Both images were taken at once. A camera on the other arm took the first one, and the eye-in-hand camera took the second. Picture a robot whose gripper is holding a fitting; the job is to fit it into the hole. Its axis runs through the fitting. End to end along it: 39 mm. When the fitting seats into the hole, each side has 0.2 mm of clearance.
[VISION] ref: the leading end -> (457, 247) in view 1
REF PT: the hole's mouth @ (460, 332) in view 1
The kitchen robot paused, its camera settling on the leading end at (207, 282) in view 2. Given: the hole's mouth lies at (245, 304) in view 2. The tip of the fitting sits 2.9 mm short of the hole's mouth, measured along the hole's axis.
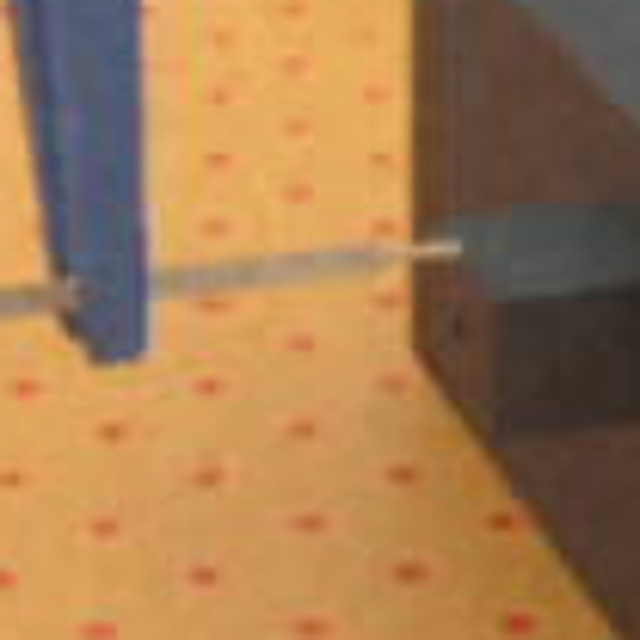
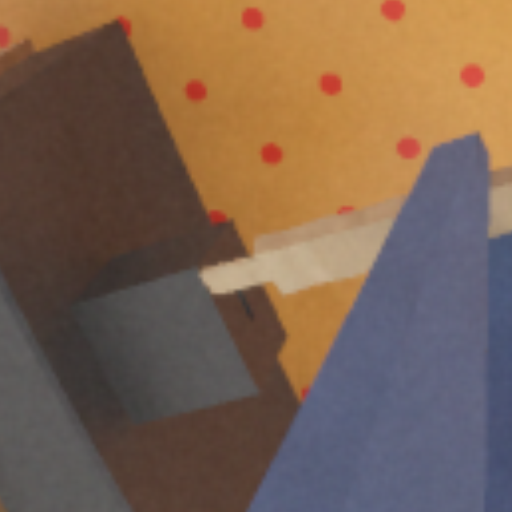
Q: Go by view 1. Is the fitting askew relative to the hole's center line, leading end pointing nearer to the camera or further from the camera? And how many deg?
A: Nearer, 2 deg
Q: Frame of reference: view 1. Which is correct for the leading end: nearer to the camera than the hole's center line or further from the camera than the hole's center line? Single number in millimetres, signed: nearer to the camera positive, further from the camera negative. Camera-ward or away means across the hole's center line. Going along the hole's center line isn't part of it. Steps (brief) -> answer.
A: View 1: leading end at (457, 247), hole at (460, 332)
View 2: leading end at (207, 282), hole at (245, 304)
Let g be the gap along the axis, d the offset away from view 1's camera, and s the offset downward in view 1
s ≈ -6.6 mm
In view 1 it looks -0.7 mm out along the axis: 0.96 g + 0.29 d = -0.7
In view 2 it looks -3.0 mm across the axis (down is positive): 0.67 d - 0.74 s = -3.0
Solving: g = 2.8 mm, d = -11.8 mm
=> 11.8
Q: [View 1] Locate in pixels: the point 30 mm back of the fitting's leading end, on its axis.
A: (69, 294)
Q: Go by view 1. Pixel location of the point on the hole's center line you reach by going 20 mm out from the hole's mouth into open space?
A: (219, 366)
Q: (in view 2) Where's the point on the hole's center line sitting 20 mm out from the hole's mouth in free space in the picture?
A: (415, 252)
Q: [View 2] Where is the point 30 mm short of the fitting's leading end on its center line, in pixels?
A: (500, 201)
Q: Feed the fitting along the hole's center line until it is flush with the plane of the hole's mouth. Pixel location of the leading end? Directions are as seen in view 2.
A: (182, 290)
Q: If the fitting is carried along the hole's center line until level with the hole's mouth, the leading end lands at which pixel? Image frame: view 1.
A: (493, 242)
